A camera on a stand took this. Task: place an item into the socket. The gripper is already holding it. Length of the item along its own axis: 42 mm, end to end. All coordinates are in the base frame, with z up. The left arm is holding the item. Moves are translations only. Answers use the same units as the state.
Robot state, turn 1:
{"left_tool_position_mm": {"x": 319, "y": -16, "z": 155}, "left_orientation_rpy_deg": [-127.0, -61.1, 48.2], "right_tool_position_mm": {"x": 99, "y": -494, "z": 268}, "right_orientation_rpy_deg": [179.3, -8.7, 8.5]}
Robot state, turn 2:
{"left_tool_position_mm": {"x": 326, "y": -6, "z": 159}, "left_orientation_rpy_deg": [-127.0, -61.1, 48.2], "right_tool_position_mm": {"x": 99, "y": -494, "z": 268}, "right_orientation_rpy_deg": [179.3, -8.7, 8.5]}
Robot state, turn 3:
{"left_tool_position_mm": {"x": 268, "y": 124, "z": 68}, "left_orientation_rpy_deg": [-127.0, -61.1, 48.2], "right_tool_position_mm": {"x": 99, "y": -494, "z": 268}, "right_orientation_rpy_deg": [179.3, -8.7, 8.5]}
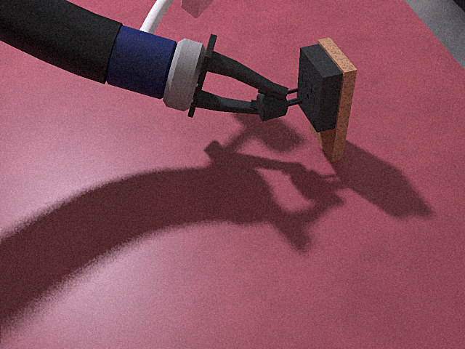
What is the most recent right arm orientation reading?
[179.3, -8.7, 8.5]
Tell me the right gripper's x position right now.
99 mm
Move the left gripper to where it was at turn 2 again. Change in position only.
{"x": 58, "y": -130, "z": 91}
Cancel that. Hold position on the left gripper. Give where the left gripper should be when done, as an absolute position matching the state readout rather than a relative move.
{"x": 268, "y": 124, "z": 68}
